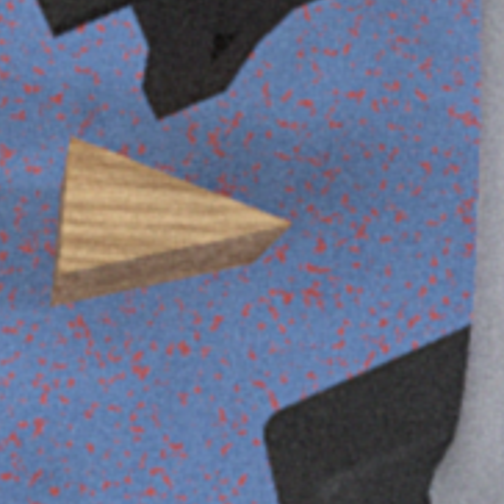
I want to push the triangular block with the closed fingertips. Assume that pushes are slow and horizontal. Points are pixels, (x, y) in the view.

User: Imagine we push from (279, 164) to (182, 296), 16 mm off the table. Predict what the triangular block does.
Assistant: It slides, and turns clockwise by about 60° (seen from above).
